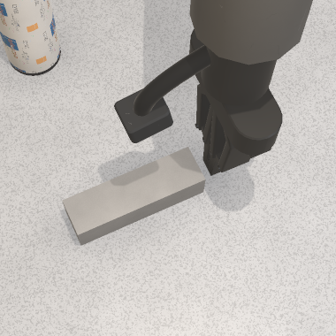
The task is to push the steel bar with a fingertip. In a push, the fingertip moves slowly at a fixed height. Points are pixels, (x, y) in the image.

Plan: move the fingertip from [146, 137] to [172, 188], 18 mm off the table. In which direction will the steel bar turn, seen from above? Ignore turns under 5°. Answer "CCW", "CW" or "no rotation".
CW
